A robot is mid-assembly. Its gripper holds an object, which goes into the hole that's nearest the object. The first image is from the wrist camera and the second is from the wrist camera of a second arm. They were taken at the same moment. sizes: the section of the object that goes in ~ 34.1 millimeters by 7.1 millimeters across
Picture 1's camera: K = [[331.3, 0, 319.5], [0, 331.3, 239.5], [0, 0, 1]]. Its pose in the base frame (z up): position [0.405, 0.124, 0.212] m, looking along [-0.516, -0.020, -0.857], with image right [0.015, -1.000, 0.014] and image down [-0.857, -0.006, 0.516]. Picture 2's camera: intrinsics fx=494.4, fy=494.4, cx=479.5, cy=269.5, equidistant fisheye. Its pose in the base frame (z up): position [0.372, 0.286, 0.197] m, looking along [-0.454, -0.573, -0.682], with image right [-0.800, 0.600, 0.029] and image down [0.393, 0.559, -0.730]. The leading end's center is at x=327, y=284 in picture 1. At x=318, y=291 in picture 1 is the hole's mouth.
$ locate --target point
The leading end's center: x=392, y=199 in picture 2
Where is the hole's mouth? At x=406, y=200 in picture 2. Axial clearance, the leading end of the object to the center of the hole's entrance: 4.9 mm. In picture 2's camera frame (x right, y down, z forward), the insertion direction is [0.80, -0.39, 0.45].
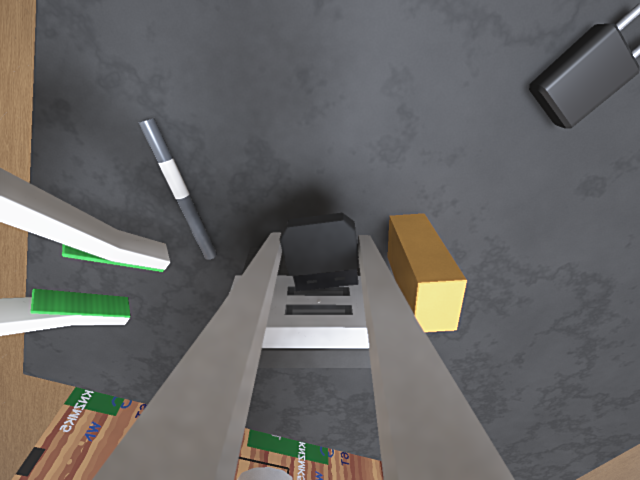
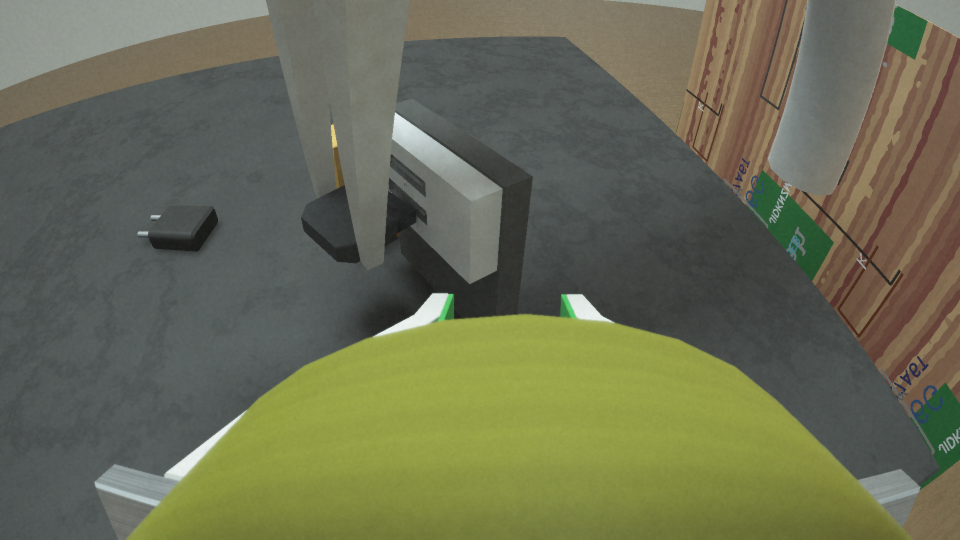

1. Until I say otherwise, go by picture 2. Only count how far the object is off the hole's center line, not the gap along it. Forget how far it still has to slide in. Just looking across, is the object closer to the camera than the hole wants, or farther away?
farther away

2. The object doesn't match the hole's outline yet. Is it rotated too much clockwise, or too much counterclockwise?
It's rotated too much clockwise.

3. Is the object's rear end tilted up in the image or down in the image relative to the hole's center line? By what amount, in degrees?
down, 5.9°

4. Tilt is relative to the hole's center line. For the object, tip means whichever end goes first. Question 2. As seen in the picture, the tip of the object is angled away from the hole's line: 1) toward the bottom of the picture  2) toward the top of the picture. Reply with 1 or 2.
2

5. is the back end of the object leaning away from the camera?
no

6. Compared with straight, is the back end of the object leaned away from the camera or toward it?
Toward the camera

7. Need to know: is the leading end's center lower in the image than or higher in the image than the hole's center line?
higher
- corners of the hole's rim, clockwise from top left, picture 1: x=287, y=286, x=349, y=286, x=350, y=295, x=286, y=295
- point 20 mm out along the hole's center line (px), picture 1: x=319, y=261
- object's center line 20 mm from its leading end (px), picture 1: x=321, y=254
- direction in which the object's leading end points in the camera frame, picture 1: [0.16, 0.84, 0.51]
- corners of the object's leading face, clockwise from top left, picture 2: x=369, y=177, x=416, y=209, x=416, y=222, x=370, y=189
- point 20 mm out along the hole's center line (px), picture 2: x=367, y=215
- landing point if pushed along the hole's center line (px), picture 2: x=401, y=195
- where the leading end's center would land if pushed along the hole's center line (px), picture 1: x=327, y=291
